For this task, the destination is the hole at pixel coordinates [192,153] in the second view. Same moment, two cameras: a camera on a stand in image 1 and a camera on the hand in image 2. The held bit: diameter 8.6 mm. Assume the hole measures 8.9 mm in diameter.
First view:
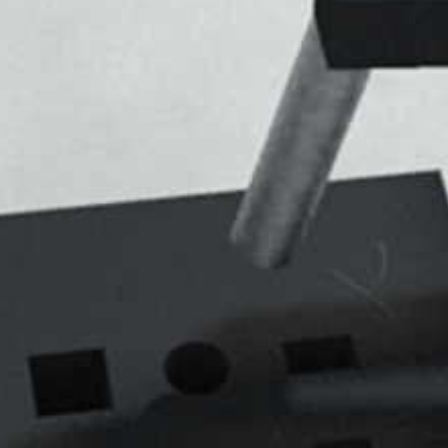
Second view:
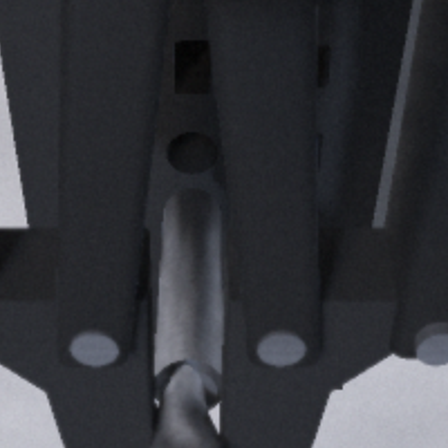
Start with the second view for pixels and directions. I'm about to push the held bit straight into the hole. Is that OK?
Not yet. Swing the held bit's rear end 12° further from the camera, pivoting on its leading end. Move the held bit 7.7 mm further from the camera. Then slide it straight in.
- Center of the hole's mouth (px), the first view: (196, 368)
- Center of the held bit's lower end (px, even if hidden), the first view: (263, 246)
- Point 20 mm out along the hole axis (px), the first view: (200, 271)
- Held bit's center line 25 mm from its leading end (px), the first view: (319, 101)
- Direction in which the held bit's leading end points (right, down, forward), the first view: [-0.24, 0.57, 0.79]
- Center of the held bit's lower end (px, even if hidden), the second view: (192, 211)
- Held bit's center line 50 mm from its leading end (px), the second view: (188, 426)
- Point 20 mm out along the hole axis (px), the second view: (192, 234)
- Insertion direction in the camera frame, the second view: [0.00, -0.80, 0.61]
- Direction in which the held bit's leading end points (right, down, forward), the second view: [0.01, -0.65, 0.76]
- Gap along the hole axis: 23.5 mm
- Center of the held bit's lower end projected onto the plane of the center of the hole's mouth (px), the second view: (191, 115)
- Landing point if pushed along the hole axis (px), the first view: (253, 361)

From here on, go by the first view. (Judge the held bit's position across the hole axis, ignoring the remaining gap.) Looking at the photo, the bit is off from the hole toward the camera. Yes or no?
No
